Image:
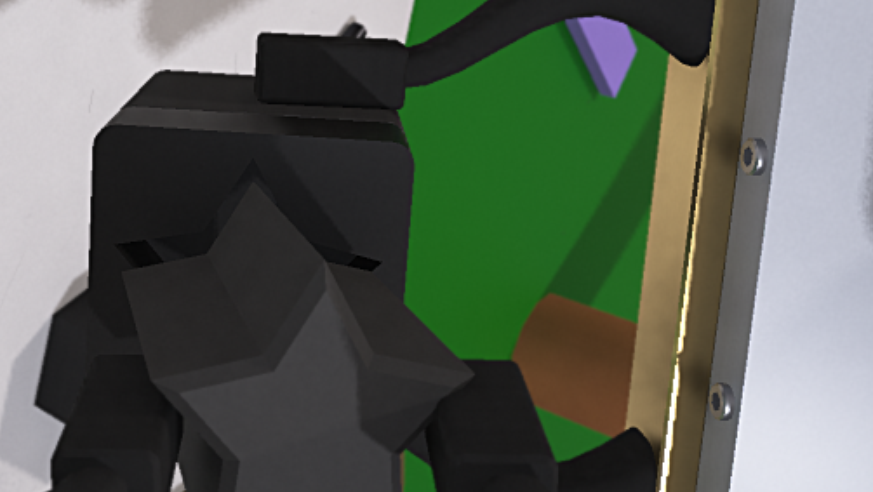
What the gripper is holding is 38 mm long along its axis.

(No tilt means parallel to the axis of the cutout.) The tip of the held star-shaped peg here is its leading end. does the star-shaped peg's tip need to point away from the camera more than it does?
no
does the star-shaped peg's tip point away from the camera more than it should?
yes
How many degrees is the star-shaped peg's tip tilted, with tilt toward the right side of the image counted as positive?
-13°
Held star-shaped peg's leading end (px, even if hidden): (245, 308)
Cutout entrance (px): (245, 295)
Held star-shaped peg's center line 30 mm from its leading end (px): (299, 402)
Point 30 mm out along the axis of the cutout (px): (225, 393)
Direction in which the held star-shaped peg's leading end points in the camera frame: [-0.20, -0.14, 0.97]
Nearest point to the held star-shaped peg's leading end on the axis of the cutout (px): (242, 308)
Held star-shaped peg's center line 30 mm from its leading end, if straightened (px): (224, 414)
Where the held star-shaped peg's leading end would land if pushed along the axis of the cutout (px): (247, 295)
